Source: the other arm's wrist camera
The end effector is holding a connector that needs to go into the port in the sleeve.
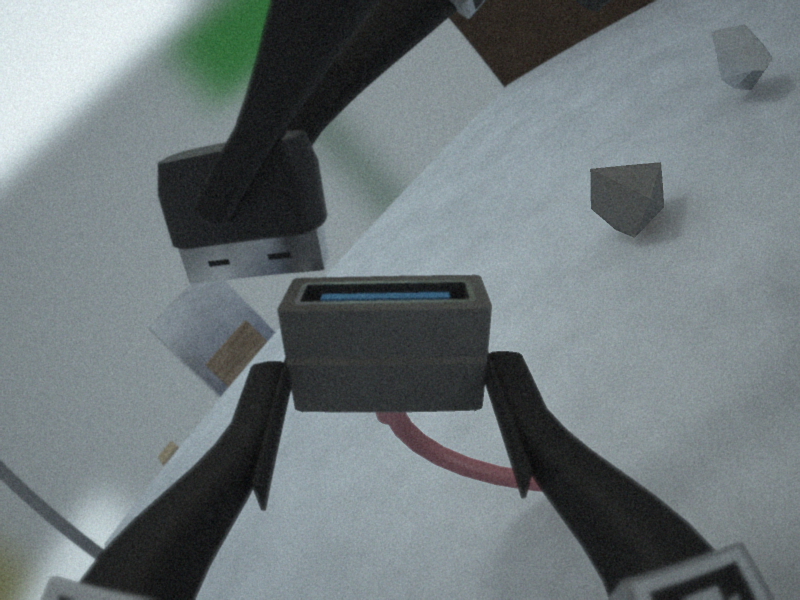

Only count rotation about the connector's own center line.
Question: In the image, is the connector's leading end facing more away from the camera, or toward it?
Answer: Away

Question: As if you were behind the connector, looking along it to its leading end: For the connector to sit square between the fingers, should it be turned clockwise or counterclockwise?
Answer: Clockwise

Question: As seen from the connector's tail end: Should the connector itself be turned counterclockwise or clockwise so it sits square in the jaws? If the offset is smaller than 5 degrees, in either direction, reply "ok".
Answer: Clockwise

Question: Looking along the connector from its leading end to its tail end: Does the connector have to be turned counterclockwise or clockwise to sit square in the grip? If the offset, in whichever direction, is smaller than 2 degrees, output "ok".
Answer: Counterclockwise
